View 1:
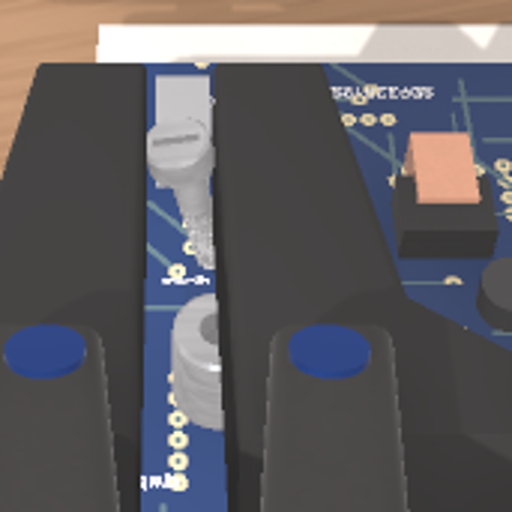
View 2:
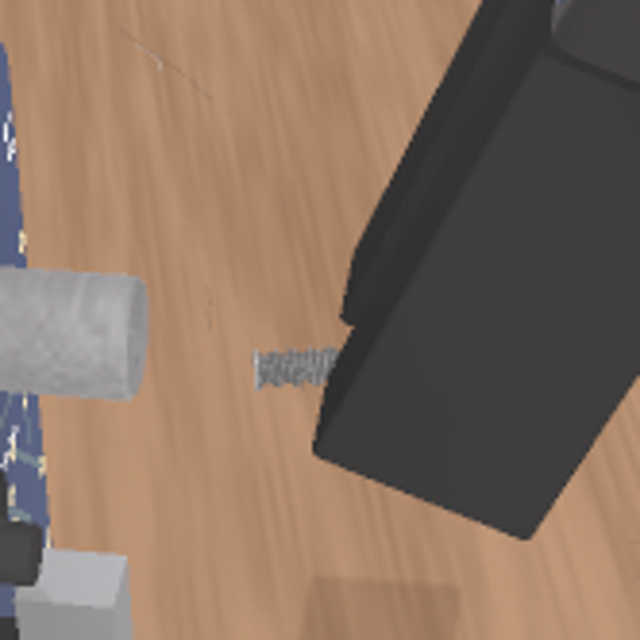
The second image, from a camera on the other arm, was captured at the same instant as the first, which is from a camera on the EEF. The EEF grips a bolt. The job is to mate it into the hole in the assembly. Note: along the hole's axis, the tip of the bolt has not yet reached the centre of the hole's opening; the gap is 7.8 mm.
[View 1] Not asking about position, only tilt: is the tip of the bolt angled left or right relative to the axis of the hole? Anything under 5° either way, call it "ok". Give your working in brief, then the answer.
Tip at [212, 256]
10 mm back along its center line: [191, 189]
If it were straight, that would be at [215, 186]
The difference has a component of 23.9 px left
At about 11.65 px/mm, that's 23.9 / 11.65 = 2.1 mm
Its tail end leans asin(2.1 / 10) = 12° that way, so its tip points right
Answer: Right
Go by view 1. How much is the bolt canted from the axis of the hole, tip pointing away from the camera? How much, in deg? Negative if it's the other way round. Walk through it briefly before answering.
Tip at [212, 256]
10 mm back along its center line: [191, 189]
If it were straight, that would be at [215, 186]
The difference has a component of 2.0 px towards the camera
At about 9.12 px/mm, that's 2.0 / 9.12 = 0.2 mm
Its tail end leans asin(0.2 / 10) = 1° that way, so its tip points away from the camera
Answer: 1
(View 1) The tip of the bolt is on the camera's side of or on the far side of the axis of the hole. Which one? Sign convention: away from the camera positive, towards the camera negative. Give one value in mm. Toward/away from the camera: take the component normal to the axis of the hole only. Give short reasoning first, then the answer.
View 1: tip at [212, 256], hole at [219, 328]
View 2: tip at [254, 370], hole at [138, 338]
Let g be the gap along the axis, d the offset away from view 1's camera, and s the offset to the right in view 1
s ≈ -0.9 mm
In view 1 it looks 6.4 mm out along the axis: 0.55 g + 0.83 d = 6.4
In view 2 it looks 8.1 mm out along the axis: 0.98 g + 0.1 d - 0.14 s = 8.1
Solving: g = 7.9 mm, d = 2.5 mm
Answer: 2.5
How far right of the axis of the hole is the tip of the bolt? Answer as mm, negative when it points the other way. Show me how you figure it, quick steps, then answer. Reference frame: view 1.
Tip at [212, 256], hole at [219, 328]
Gap along the axis ≈ 7.8 mm
Pushed straight in, it lands at [210, 305]
Its miss has a component of 9.4 px left
Scale that way ≈ 10.68 px/mm
Offset = 9.4 / 10.68 = 0.9 mm
Answer: -0.9
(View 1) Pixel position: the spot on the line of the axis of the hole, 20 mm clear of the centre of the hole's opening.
[225, 194]
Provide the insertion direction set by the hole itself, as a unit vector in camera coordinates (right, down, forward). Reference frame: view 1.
[0.00, 0.69, 0.73]
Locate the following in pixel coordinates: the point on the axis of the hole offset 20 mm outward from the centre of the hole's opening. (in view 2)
[432, 360]
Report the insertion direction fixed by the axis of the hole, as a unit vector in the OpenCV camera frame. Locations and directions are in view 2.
[-0.97, -0.06, 0.22]
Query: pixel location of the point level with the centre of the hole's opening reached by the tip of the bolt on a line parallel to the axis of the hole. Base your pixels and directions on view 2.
[141, 361]
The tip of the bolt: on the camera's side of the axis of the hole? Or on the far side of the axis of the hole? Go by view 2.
Far side
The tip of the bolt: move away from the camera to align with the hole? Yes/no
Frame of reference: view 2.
No
